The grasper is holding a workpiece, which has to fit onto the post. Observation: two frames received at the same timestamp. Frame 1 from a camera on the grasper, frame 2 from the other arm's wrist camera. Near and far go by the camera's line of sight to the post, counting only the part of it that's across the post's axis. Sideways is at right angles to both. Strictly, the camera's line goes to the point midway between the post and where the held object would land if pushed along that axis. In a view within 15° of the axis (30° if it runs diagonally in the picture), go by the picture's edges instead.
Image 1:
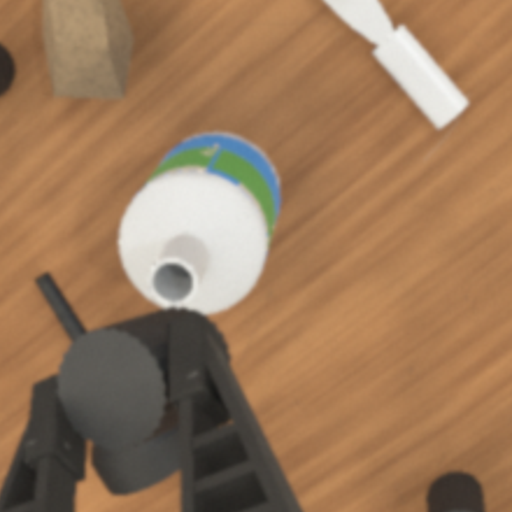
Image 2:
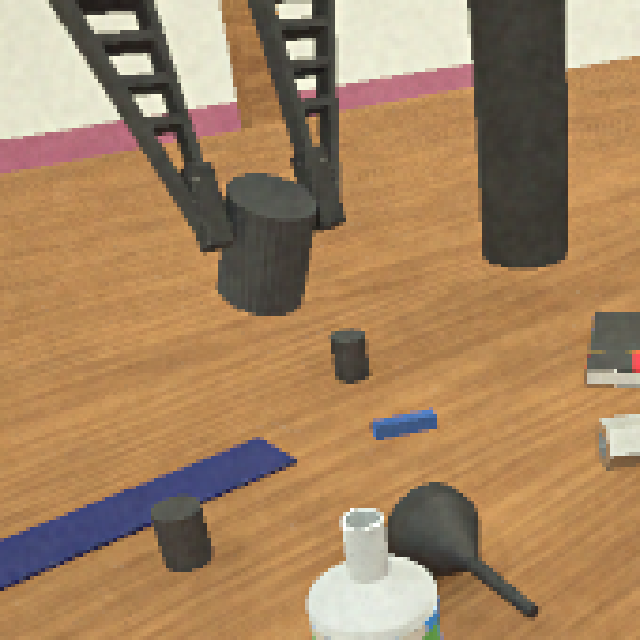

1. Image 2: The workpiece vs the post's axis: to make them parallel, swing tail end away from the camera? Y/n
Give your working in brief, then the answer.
If it were straight, the workpiece would be seen about 71° from end-on
It's seen about 57° from end-on
Its tail end leans 71 - 57 = 14° toward the camera, so its leading end points away from the camera
Answer: yes
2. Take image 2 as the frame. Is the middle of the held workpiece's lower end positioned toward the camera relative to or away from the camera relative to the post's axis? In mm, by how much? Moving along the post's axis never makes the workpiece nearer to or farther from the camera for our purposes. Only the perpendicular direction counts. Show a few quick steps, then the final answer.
Image 2: leading end at [260, 292], post at [362, 518]
Image 1: leading end at [180, 361], post at [172, 282]
Let g be the gap along the axis, d the offset away from image 2's camera, and s the offset to the right in image 2
s ≈ -15.3 mm
In image 2 it looks 51.9 mm out along the axis: 0.84 g + 0.54 d + 0.02 s = 51.9
In image 1 it looks 7.0 mm across the axis (right is positive): 0.55 d - 0.83 s = 7.0
Solving: g = 68.8 mm, d = -10.4 mm
Answer: toward, 10.4 mm
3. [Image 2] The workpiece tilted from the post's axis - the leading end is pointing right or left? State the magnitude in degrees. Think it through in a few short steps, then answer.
Leading end at [260, 292]
20 mm back along its center line: [271, 209]
If it were straight, that would be at [244, 199]
The difference has a component of 25.5 px right
At about 5.02 px/mm, that's 25.5 / 5.02 = 5.1 mm
Its tail end leans asin(5.1 / 20) = 15° that way, so its leading end points left
Answer: left, 15°
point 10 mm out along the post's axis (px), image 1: [164, 298]
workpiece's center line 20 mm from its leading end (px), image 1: [120, 385]
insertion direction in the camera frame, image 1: [0.30, -0.25, 0.92]
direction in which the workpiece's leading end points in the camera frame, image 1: [0.56, -0.02, 0.83]
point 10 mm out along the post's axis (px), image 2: [357, 487]
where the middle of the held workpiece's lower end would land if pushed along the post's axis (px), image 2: [306, 548]
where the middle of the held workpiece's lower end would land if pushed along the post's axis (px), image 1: [234, 232]
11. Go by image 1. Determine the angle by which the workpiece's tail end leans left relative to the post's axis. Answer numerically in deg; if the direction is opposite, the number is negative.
20
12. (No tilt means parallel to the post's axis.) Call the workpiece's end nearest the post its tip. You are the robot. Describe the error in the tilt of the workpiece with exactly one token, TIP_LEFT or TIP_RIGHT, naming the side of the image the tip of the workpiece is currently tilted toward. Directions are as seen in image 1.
TIP_RIGHT
